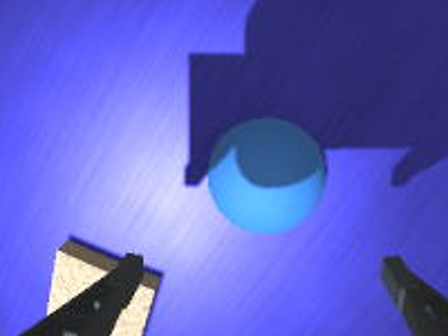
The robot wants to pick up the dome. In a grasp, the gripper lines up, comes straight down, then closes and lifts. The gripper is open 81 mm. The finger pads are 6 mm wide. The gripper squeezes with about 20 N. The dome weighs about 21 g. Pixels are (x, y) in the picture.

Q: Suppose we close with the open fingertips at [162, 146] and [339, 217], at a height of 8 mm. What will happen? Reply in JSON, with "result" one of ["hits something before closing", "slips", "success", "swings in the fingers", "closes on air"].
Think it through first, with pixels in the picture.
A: Way in: clear.
The fingers overlap it by 18 mm from their tips.
Width at the pads: 47 mm
Once gripped, the pads press on it about 25° from head-on.
Weight: about 21 g
Center of mass: [266, 182], 4 mm horizontally from the middle of where it's gripped
The pads can hold that.
Answer: {"result": "success"}
